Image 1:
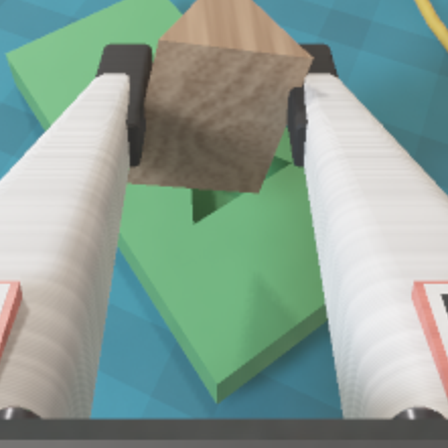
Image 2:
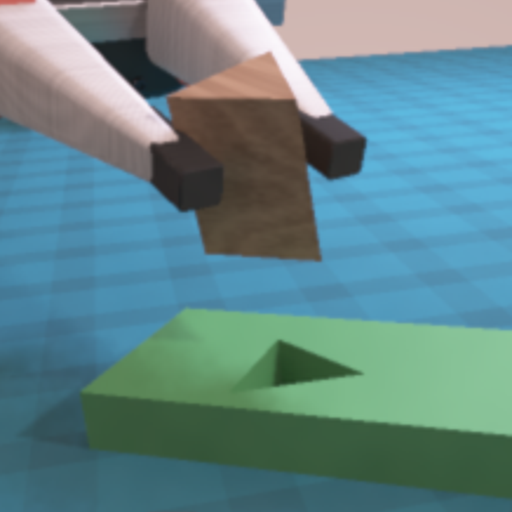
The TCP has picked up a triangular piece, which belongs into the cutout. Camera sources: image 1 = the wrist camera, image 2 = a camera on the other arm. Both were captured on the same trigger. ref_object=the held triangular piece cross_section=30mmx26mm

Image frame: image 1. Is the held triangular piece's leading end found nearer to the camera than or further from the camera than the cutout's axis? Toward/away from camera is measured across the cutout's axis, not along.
Nearer
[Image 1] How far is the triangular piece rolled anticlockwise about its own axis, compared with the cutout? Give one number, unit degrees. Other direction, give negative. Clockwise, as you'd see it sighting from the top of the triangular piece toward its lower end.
-30
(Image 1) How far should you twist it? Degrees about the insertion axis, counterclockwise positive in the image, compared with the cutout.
+30
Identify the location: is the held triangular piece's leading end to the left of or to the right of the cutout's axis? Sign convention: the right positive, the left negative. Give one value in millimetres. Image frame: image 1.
-8.2
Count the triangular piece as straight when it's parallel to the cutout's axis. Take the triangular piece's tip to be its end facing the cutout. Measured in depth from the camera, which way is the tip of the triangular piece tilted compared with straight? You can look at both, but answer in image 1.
Toward the camera
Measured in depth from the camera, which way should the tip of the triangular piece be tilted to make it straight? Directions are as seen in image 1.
Away from the camera
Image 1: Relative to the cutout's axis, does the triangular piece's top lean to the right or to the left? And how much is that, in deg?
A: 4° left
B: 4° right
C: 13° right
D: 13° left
C
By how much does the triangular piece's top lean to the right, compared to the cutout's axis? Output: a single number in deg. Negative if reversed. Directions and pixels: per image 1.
13
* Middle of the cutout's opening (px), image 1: [224, 167]
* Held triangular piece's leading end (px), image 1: [191, 158]
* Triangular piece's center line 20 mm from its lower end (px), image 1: [210, 95]
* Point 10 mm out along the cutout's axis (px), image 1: [224, 147]
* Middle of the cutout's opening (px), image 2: [290, 367]
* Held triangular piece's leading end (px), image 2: [274, 238]
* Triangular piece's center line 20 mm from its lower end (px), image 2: [260, 164]
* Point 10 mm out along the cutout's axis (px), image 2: [287, 328]
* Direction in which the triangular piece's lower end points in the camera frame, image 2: [0.11, 0.78, 0.62]
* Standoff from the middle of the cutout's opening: 27.4 mm
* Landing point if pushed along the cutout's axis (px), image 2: [282, 341]
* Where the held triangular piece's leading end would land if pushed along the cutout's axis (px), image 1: [194, 217]
